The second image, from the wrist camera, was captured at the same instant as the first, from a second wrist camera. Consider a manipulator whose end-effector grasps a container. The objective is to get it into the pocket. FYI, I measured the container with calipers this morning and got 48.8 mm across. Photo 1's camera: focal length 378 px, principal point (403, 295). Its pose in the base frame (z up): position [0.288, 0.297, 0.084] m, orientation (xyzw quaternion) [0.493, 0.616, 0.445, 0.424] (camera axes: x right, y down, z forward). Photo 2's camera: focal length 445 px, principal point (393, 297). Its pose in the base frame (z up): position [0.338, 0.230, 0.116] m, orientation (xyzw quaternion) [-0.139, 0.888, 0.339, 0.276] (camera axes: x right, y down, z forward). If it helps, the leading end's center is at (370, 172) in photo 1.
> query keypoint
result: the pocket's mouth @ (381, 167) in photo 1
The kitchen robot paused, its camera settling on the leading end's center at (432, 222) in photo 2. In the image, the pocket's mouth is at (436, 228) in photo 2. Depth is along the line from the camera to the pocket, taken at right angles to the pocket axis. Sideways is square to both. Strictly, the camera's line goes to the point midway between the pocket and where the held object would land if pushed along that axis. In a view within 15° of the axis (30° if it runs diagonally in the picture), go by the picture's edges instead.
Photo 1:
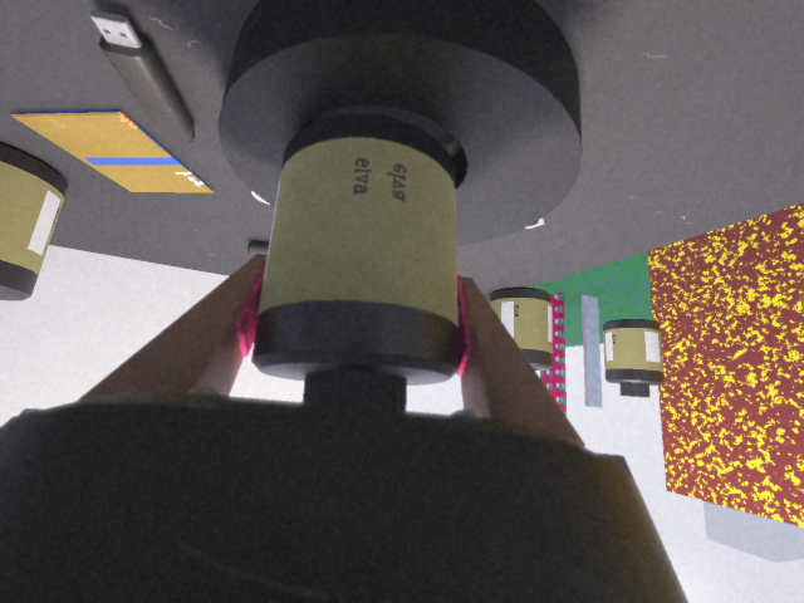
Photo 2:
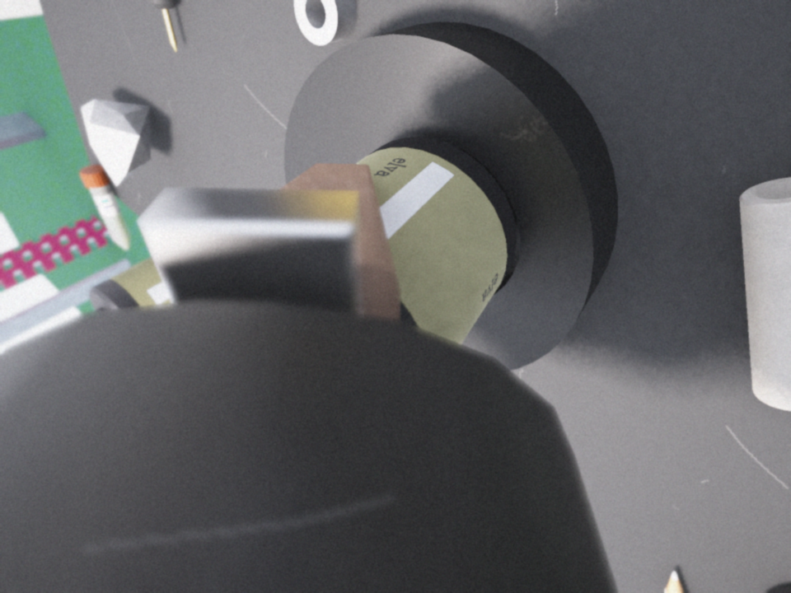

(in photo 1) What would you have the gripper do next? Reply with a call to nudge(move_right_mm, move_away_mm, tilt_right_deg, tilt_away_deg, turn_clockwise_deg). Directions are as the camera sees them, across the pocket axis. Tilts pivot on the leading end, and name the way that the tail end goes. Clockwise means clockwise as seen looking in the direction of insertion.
nudge(3.0, -0.1, -2, 5, 0)
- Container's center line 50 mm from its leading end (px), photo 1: (359, 342)
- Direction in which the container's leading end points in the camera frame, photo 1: [0.03, -0.95, 0.32]
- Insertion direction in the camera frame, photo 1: [0.08, -0.97, 0.25]
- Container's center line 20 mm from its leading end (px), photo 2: (395, 261)
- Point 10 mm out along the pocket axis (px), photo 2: (416, 244)
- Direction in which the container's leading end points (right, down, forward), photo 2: [0.52, -0.59, 0.62]
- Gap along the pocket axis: 2 mm
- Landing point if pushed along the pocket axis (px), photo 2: (437, 219)
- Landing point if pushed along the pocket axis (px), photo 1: (371, 166)
